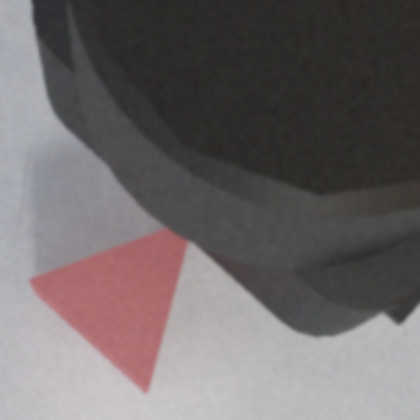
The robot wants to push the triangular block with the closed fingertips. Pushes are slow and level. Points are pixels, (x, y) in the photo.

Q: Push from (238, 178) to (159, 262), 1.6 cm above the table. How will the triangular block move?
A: It slides along with almost no turn.
